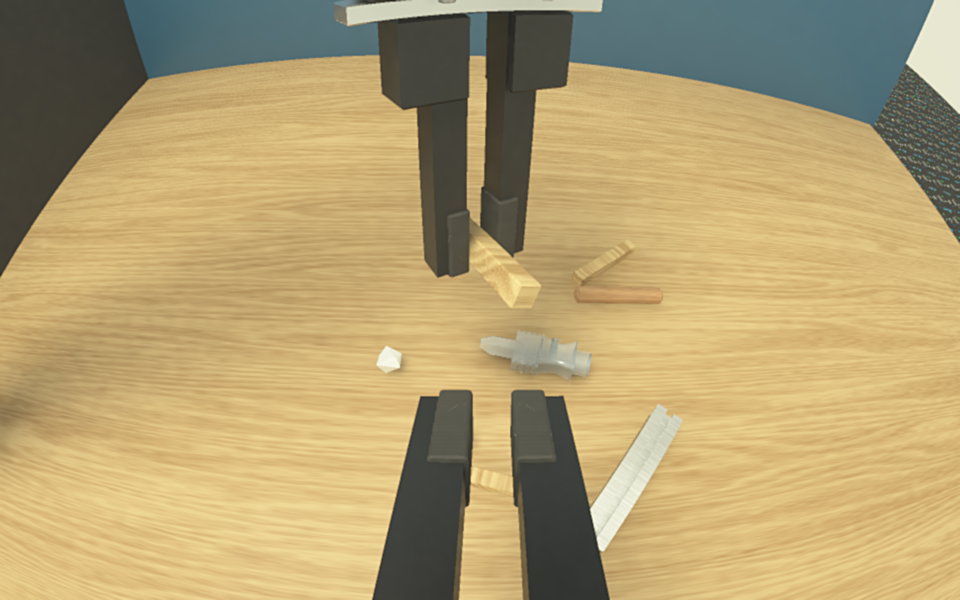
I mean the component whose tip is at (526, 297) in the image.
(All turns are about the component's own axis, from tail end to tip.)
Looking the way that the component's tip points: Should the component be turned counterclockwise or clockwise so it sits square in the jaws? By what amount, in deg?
22.0° clockwise
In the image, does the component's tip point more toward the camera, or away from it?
Toward
